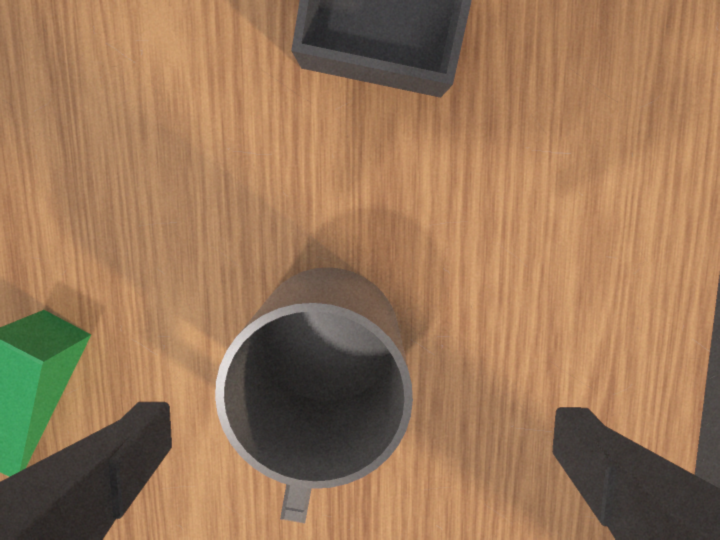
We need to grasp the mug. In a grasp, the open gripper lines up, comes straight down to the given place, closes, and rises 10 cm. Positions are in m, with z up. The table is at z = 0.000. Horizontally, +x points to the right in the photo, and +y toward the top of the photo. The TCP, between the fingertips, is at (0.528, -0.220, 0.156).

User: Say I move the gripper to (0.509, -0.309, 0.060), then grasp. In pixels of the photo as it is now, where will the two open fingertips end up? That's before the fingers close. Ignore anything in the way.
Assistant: (218, 501) and (429, 505)

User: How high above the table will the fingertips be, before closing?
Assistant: 0.060 m

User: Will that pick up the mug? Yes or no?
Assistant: Yes

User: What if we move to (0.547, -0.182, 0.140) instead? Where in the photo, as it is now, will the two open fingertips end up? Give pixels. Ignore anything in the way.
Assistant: (250, 279) and (608, 283)

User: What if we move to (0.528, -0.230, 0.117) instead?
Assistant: (215, 401) and (510, 405)

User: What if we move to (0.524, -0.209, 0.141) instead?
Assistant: (177, 368) and (525, 372)

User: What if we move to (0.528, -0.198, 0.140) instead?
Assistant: (187, 329) and (537, 333)
